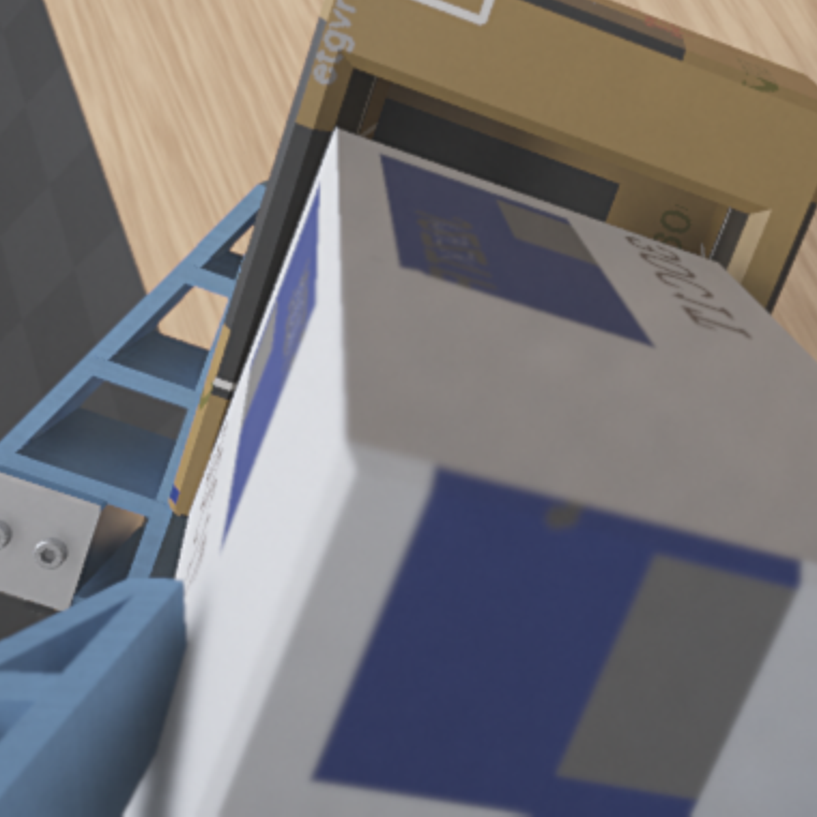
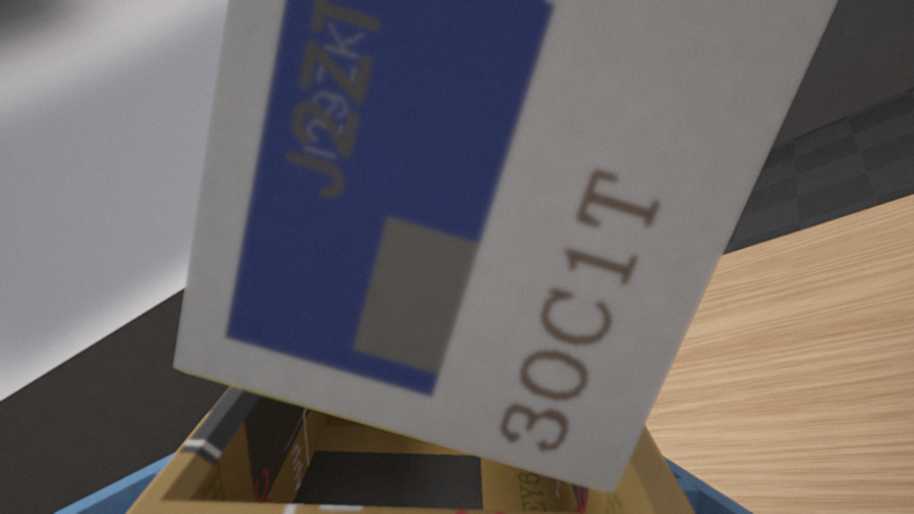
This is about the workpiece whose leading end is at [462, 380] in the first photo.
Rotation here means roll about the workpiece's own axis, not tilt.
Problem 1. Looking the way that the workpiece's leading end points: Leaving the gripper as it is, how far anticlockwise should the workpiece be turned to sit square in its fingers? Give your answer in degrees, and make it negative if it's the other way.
21
